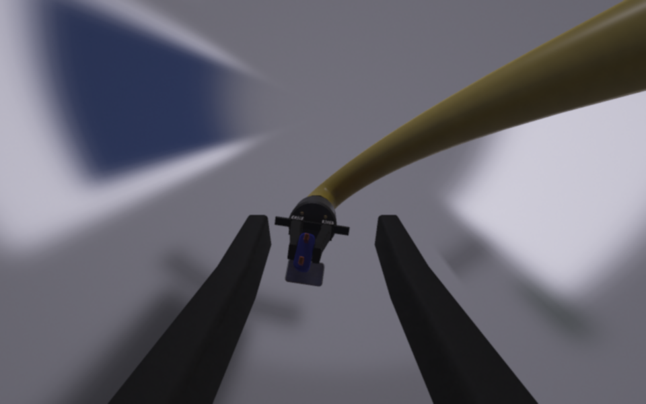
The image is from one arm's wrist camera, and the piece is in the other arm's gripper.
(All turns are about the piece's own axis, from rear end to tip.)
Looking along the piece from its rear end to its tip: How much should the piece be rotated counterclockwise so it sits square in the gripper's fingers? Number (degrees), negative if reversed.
-3.4
